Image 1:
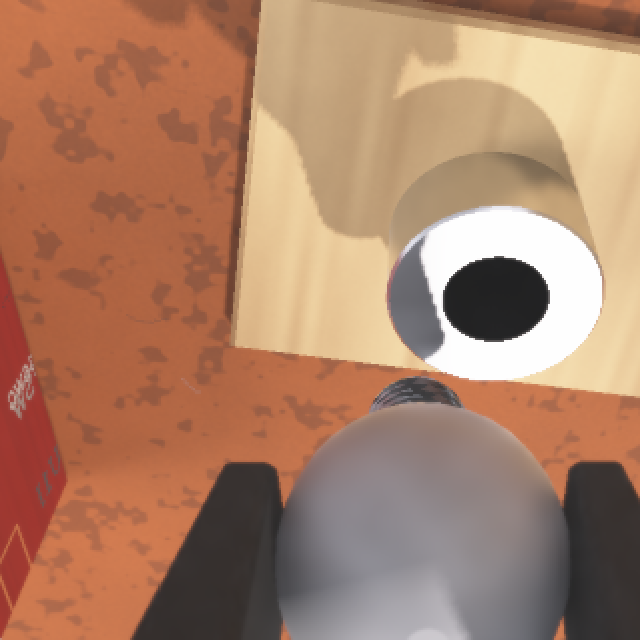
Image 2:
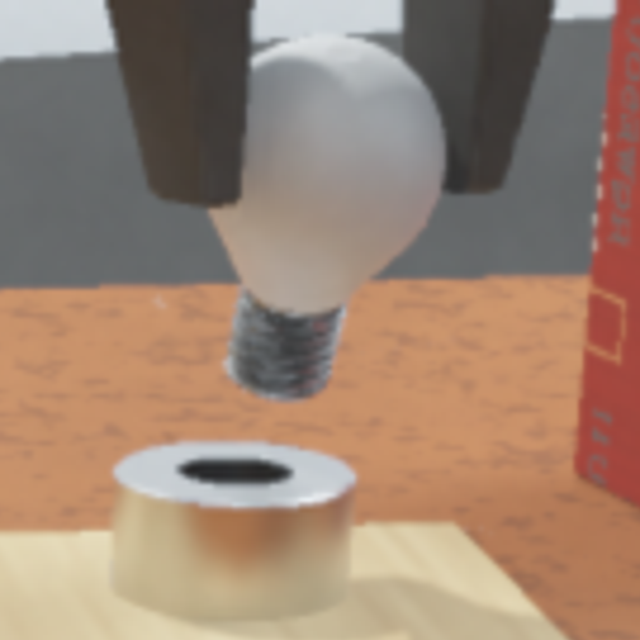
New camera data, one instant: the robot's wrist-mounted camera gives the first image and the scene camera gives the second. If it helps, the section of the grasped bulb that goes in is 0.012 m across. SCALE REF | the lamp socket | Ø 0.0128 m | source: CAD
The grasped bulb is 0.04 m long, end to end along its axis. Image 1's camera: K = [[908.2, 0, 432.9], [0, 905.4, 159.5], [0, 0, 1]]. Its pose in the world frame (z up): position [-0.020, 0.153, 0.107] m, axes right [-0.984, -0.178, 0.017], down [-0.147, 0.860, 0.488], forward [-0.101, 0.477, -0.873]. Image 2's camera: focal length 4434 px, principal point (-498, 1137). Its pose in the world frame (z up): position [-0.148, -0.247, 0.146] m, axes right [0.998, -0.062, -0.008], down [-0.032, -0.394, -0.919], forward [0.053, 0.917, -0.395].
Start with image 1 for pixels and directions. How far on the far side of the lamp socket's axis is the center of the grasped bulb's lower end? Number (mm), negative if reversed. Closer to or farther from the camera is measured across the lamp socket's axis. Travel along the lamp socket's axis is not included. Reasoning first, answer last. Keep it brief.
Image 1: leading end at (416, 421), lamp socket at (496, 300)
Image 2: leading end at (276, 373), lamp socket at (235, 471)
Let g be the gap along the axis, d the offset away from image 1's camera, and s the offset to the right in image 1
s ≈ -10.2 mm
In image 1 it looks 13.0 mm out along the axis: 0.62 g + 0.78 d + 0.06 s = 13.0
In image 2 it looks 10.8 mm out along the axis: 0.97 g + 0.23 d - 0.11 s = 10.8
Solving: g = 7.2 mm, d = 11.7 mm
Answer: 11.7

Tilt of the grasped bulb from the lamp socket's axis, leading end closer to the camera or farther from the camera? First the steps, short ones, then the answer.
If it were straight, the grasped bulb would be seen about 45° from end-on
It's seen about 24° from end-on
Its rear end leans 45 - 24 = 21° closer to the camera, so its leading end points farther from the camera
Answer: Farther

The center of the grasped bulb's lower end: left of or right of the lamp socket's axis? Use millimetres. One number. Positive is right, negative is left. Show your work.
Leading end at (416, 421), lamp socket at (496, 300)
Gap along the axis ≈ 7.3 mm
Pushed straight in, it lands at (416, 378)
Its miss has a component of 83.8 px left
Scale that way ≈ 8.25 px/mm
Offset = 83.8 / 8.25 = 10.2 mm
Answer: -10.2
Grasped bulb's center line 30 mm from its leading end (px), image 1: (423, 572)
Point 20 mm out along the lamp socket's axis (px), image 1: (511, 426)
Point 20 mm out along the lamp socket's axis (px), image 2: (245, 287)
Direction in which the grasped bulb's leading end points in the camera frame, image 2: [-0.05, 0.72, 0.69]
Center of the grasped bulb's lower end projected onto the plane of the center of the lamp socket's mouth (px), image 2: (272, 438)

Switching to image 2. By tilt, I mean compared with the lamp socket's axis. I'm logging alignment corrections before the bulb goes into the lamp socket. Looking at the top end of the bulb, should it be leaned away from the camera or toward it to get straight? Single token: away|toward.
away
